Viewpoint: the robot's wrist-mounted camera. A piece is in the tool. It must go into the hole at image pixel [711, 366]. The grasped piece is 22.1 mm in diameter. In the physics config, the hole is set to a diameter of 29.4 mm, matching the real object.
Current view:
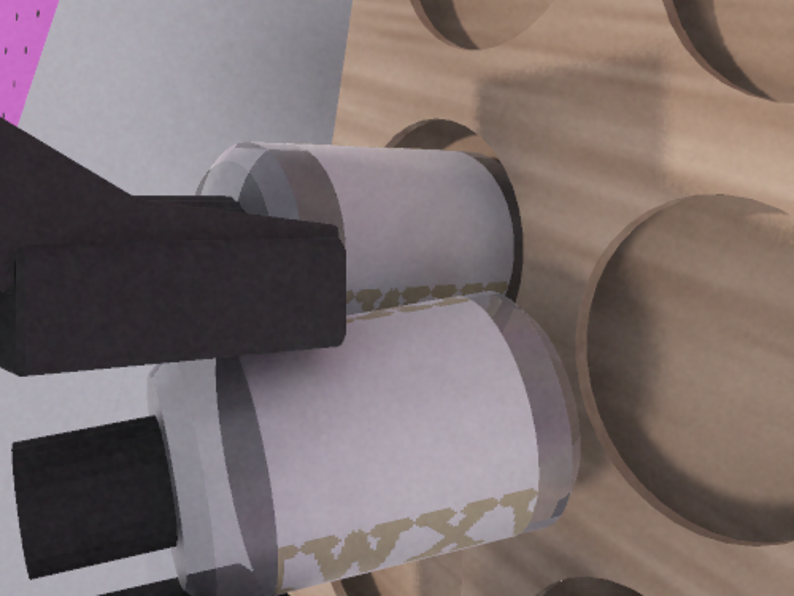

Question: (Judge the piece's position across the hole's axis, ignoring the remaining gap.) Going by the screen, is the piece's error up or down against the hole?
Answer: The error is down on the screen.

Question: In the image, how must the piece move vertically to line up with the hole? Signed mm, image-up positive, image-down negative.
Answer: +1 mm

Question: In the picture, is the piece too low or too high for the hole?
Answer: It's too low in the picture.

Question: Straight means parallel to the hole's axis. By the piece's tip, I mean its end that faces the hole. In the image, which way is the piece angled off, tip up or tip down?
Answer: Tip up

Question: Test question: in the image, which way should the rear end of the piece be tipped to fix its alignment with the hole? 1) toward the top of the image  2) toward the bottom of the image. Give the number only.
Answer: 1

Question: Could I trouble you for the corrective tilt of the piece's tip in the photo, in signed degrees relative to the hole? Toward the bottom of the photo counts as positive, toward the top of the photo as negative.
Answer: +3°

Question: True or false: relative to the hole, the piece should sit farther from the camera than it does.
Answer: False

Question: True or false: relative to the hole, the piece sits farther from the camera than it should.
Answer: True

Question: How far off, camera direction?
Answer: 16 mm too far from the camera.

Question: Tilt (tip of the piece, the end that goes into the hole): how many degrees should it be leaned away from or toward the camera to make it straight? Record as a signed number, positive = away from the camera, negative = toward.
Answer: 20°
